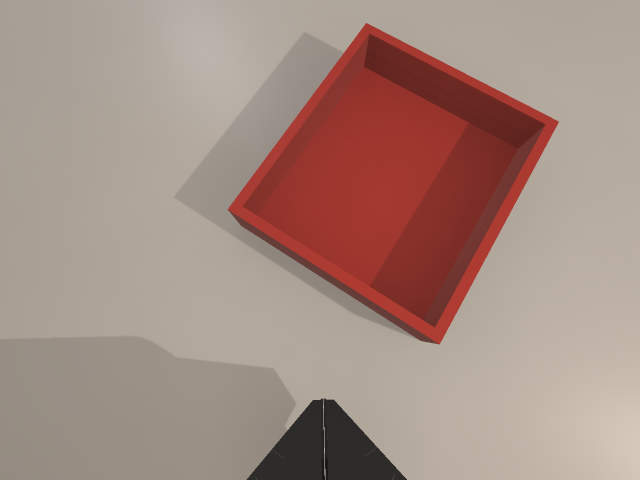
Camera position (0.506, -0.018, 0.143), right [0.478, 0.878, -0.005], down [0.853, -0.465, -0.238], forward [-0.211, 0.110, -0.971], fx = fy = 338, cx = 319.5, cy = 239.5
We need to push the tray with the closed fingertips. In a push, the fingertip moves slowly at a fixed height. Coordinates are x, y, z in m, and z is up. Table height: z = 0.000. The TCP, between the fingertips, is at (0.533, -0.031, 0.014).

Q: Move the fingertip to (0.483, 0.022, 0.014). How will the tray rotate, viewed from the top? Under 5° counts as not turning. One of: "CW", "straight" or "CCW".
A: straight

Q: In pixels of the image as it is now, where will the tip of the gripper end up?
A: (381, 220)

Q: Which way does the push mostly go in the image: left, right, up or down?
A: up

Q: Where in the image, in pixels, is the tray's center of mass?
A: (390, 180)
